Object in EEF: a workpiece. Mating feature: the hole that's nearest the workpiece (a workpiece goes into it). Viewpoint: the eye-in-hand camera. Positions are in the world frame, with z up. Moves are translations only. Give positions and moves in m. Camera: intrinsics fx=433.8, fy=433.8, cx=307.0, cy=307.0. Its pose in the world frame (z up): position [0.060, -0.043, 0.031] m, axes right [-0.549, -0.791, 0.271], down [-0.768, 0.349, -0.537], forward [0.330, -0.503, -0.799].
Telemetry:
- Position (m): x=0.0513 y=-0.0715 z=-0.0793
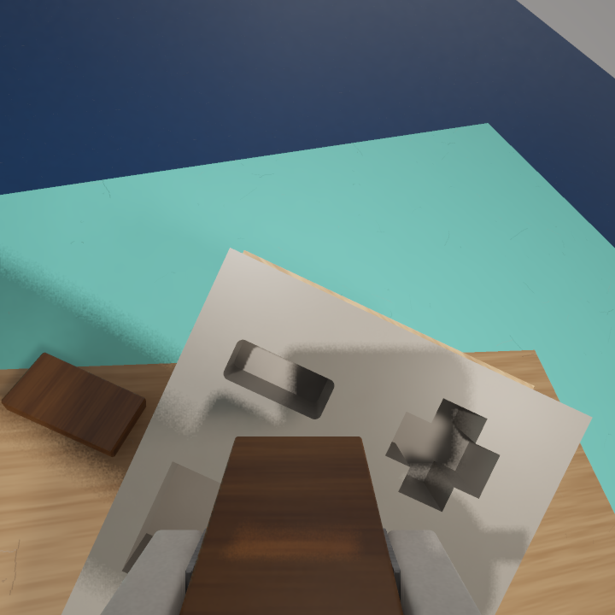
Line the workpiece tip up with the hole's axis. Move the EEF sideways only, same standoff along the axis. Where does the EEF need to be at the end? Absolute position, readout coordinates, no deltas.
x=0.0679 y=-0.0704 z=-0.0723
